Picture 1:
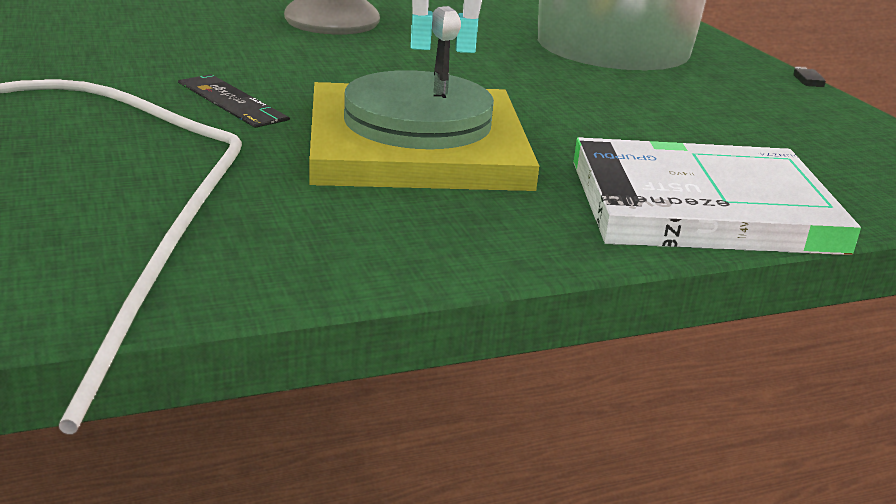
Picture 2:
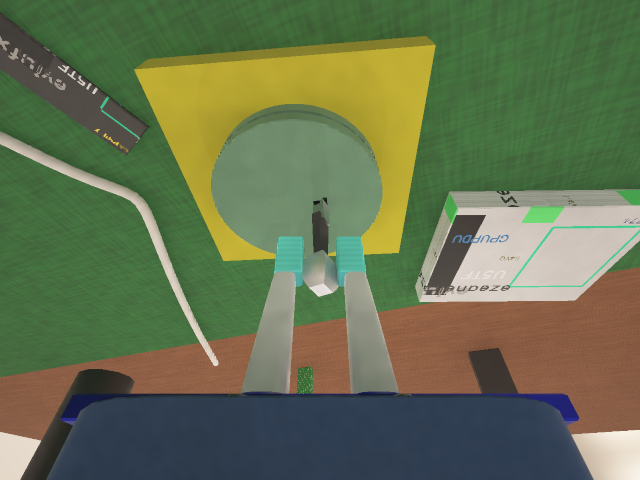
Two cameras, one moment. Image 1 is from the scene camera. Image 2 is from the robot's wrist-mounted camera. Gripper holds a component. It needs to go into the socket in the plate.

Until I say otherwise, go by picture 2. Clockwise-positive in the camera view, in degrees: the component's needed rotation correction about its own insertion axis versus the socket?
24°
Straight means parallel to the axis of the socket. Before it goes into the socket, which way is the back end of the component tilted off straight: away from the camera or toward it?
The back end is tilted 4° away from the camera.
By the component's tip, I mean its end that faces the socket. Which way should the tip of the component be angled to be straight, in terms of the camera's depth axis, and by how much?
Away from the camera, 4°
